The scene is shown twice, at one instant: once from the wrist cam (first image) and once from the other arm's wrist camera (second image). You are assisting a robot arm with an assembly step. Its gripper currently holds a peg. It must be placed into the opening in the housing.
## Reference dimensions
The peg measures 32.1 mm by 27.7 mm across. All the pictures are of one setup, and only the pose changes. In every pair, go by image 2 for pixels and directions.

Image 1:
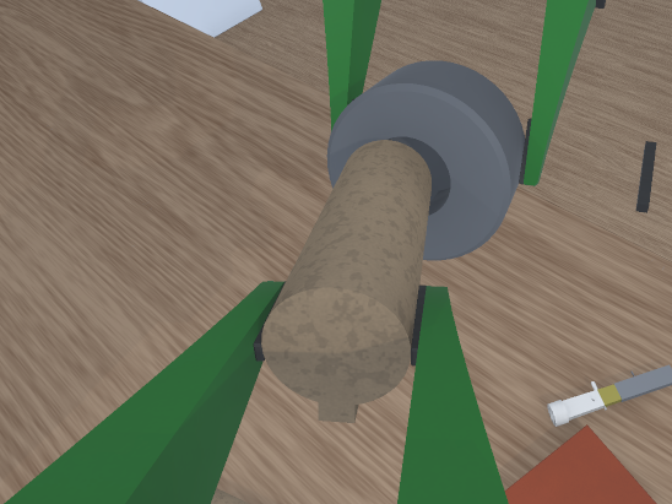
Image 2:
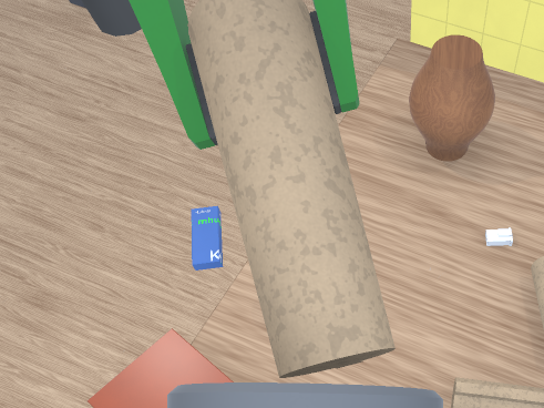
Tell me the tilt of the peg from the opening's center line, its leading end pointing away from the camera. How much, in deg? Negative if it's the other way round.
1
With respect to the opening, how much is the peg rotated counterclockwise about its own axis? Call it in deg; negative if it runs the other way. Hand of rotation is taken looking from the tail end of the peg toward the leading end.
-4

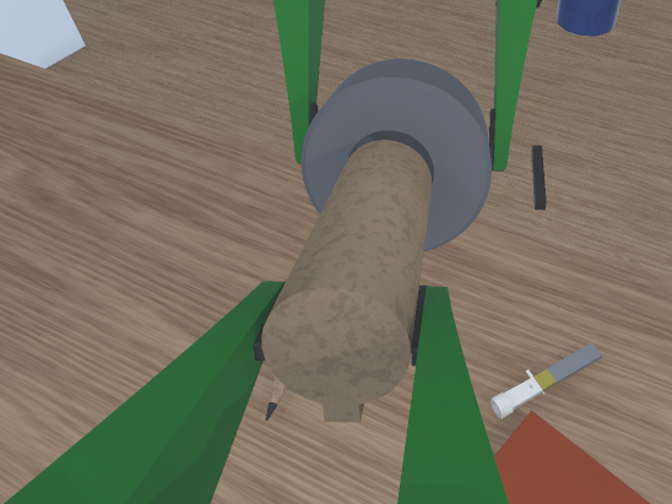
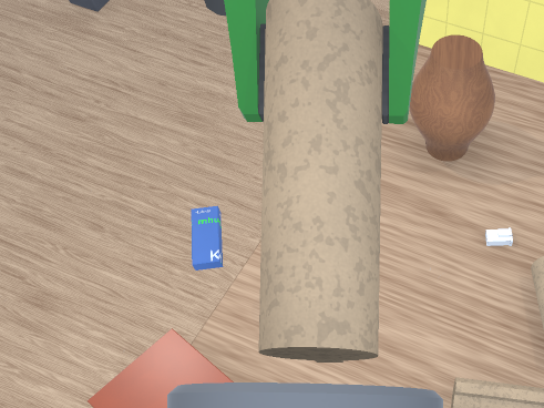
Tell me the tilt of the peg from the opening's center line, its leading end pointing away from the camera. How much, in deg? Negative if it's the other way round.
0
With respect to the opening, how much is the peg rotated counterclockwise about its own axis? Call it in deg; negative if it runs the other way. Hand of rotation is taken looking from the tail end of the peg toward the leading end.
0

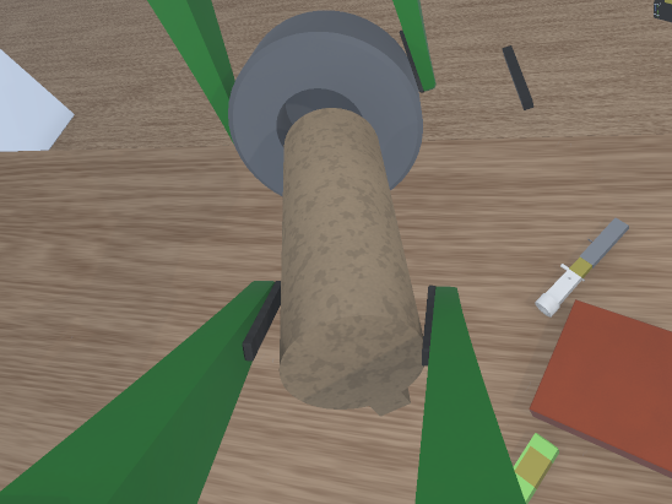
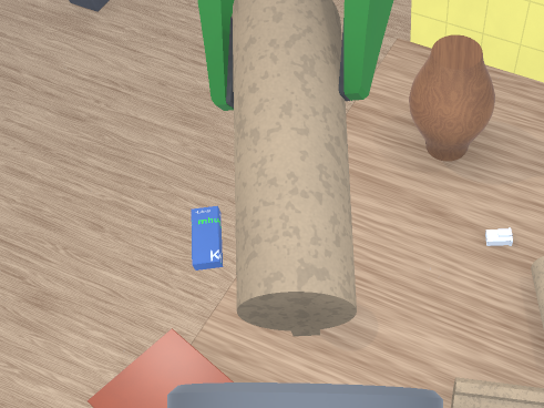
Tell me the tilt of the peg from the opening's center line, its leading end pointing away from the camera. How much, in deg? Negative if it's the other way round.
-8
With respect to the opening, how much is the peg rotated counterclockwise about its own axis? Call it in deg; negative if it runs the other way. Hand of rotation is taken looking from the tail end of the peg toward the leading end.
4
